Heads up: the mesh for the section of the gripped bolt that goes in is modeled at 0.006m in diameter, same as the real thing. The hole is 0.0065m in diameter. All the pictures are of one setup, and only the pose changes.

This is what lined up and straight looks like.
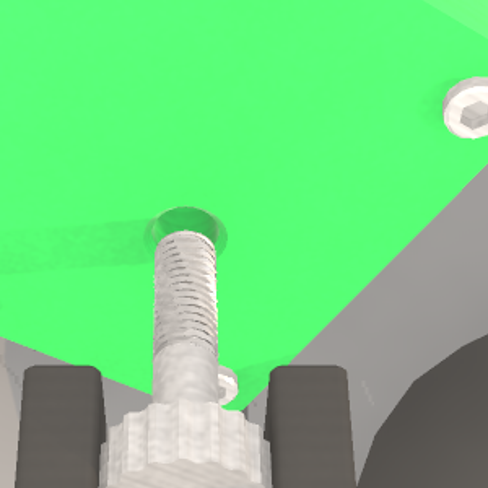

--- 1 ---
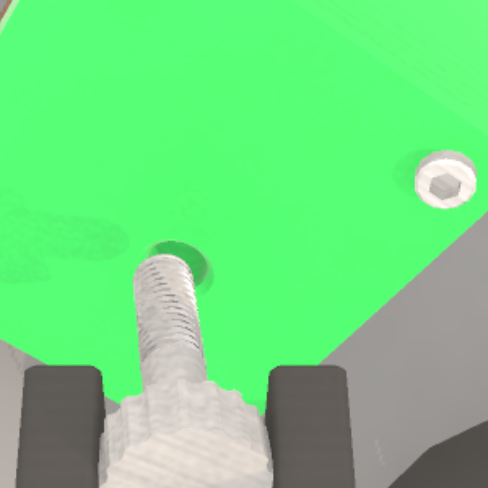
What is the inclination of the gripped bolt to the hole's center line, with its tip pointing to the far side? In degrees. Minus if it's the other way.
11
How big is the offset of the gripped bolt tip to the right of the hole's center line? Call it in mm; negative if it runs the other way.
-1.0
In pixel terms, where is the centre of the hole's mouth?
(175, 271)
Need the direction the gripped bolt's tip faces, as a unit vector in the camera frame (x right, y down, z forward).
[-0.08, -0.68, 0.73]
